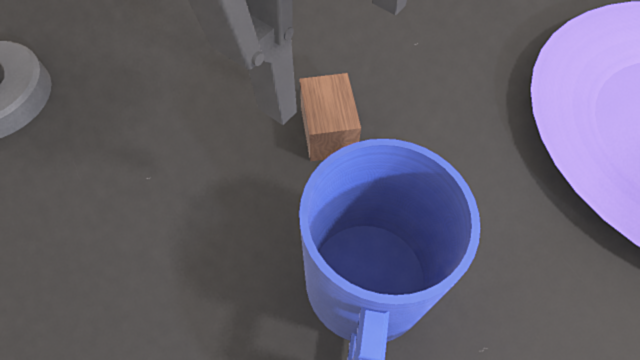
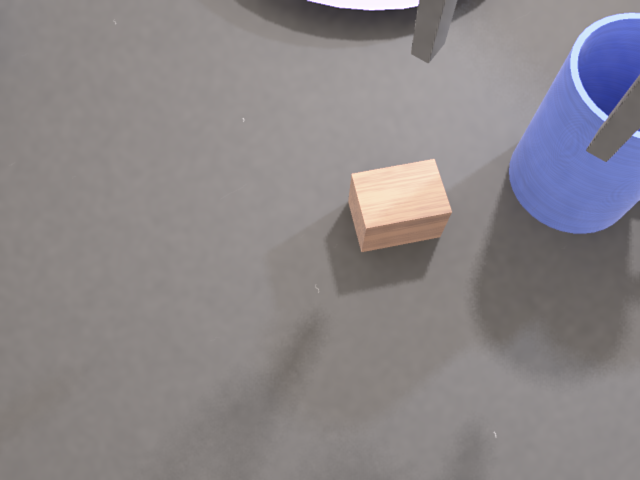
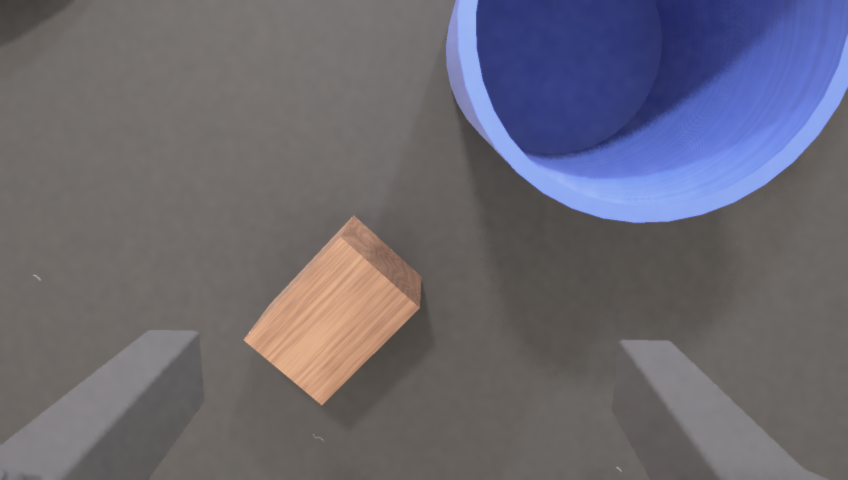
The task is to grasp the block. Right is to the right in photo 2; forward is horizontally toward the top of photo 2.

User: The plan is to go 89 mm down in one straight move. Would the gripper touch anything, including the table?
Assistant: No
